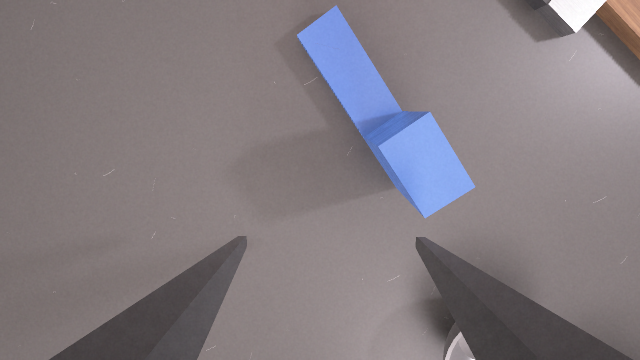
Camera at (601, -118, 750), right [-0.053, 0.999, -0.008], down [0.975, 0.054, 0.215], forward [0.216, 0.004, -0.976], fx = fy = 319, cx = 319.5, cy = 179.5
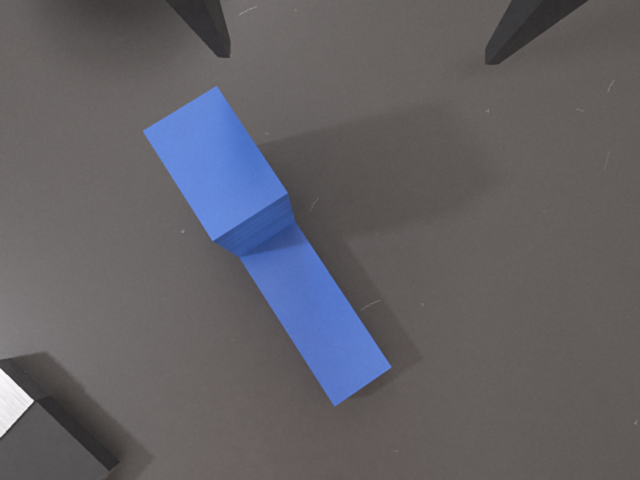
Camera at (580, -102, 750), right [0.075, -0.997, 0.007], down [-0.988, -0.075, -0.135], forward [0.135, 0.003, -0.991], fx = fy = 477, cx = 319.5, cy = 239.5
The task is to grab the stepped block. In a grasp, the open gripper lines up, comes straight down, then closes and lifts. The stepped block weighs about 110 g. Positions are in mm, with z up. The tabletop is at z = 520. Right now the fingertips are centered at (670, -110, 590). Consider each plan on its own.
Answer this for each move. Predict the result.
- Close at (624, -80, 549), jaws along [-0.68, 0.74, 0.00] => It's held firmly, and lifts cleanly.
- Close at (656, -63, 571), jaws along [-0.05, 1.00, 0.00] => A finger catches its edge, and pushes it aside.
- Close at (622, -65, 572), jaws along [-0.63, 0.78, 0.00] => It's held firmly, and lifts cleanly.
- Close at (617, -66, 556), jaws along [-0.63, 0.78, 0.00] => It's held firmly, and lifts cleanly.
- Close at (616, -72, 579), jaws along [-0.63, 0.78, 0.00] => It's held firmly, and lifts cleanly.
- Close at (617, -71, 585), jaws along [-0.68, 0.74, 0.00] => It's held firmly, and lifts cleanly.
